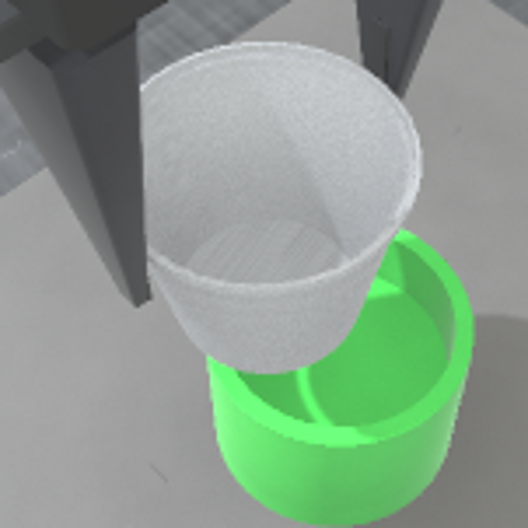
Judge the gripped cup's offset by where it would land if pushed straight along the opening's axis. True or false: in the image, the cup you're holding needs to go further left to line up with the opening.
False

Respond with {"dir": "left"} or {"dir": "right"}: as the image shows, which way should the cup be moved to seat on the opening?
{"dir": "right"}

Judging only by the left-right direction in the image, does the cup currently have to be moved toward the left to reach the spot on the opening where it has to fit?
No
